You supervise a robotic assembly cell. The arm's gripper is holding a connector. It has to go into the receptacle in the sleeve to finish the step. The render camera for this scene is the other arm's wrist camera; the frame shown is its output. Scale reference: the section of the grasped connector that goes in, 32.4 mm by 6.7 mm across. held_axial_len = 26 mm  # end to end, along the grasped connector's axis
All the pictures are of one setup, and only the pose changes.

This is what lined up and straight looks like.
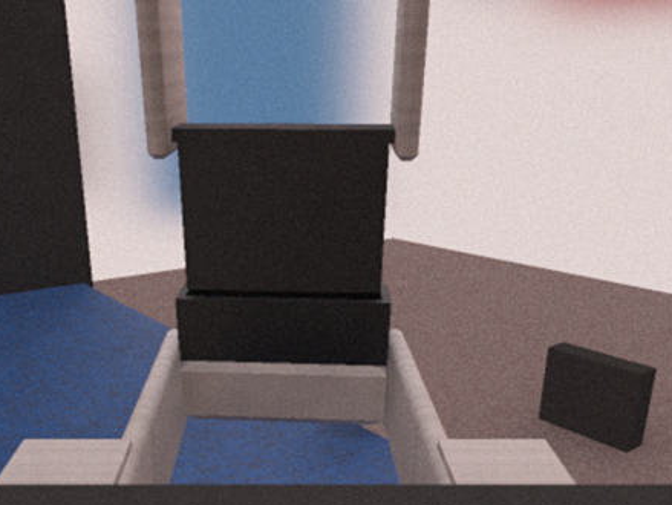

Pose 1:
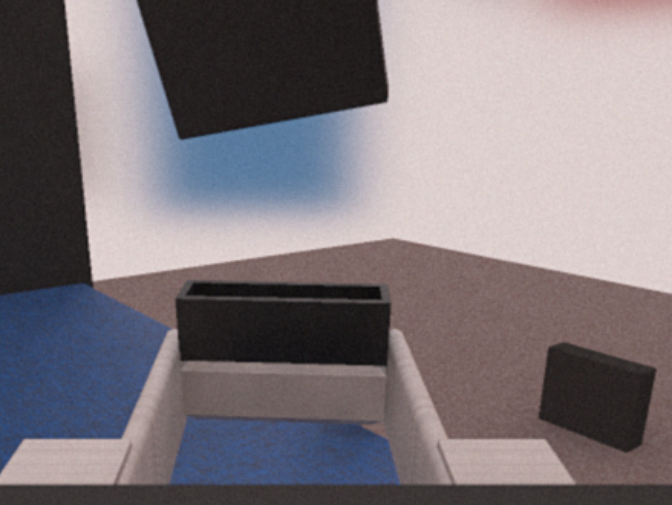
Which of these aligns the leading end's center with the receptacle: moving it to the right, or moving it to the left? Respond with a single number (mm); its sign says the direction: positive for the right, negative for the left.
0
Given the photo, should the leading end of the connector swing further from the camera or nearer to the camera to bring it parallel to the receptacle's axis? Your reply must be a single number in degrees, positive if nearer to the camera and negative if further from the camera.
11
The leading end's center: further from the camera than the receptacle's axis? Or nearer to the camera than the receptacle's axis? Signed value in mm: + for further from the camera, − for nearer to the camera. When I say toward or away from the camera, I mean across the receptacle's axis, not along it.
0
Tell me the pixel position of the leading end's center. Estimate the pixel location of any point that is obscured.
(283, 115)

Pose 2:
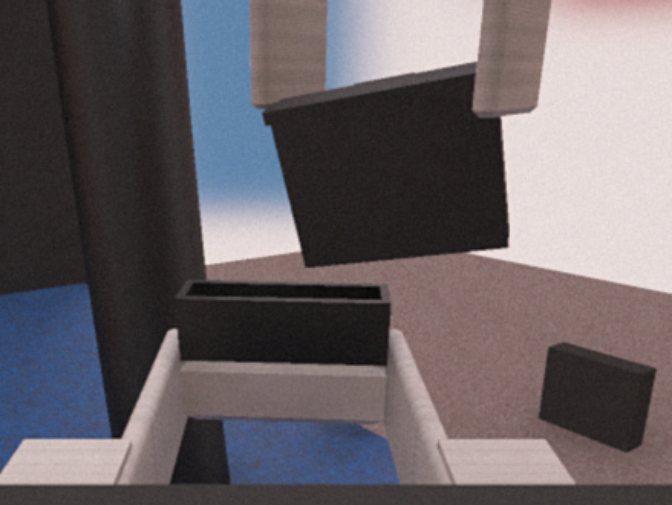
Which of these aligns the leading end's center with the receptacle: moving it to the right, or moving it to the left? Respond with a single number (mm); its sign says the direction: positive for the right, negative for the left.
-20
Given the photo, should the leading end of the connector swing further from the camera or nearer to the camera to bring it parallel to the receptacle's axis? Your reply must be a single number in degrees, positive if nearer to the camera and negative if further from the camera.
8
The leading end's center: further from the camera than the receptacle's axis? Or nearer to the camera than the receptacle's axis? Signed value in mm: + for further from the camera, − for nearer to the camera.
-1
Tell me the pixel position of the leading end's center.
(404, 250)

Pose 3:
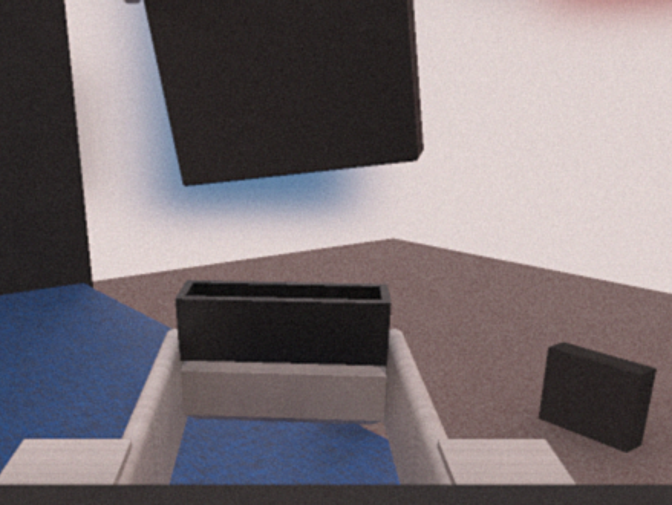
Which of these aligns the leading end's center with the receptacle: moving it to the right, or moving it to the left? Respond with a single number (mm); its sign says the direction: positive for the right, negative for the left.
-2
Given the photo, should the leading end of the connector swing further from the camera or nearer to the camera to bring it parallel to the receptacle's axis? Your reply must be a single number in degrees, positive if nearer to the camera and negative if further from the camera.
0
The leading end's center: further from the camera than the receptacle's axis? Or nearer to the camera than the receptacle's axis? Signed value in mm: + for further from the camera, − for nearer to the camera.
-17
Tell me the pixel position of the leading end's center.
(300, 170)

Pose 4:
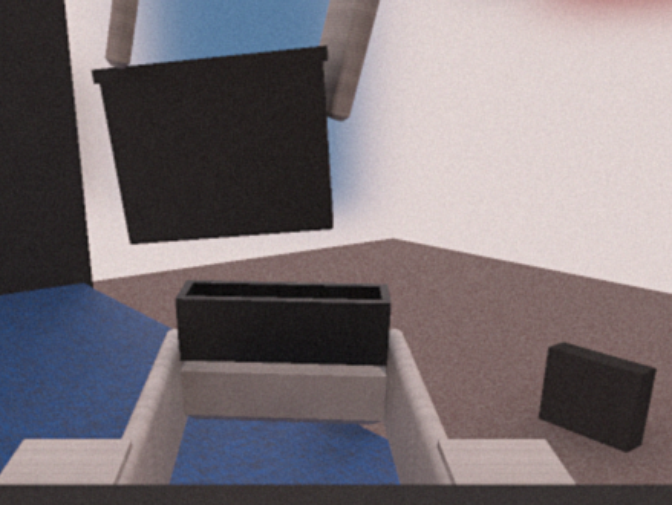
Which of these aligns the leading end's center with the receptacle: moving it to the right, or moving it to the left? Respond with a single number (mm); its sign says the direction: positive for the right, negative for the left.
8
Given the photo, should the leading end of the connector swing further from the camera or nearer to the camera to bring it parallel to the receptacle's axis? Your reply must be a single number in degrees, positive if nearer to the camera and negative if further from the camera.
-1
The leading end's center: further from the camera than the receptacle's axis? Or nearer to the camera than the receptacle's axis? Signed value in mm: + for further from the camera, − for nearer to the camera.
-2
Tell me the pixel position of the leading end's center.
(233, 232)

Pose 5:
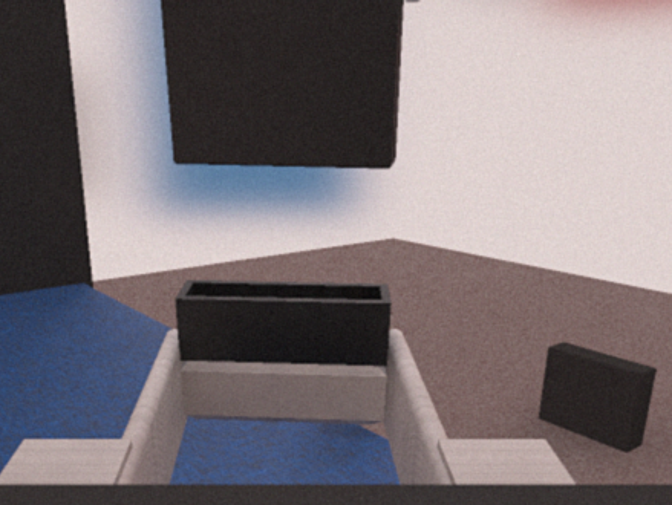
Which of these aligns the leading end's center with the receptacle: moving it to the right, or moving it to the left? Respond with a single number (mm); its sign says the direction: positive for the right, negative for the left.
0
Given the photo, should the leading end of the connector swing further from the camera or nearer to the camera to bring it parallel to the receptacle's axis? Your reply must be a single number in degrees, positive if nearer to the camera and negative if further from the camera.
0
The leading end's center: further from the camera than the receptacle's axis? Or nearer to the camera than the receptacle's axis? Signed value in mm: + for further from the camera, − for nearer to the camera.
-7
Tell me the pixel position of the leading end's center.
(284, 163)
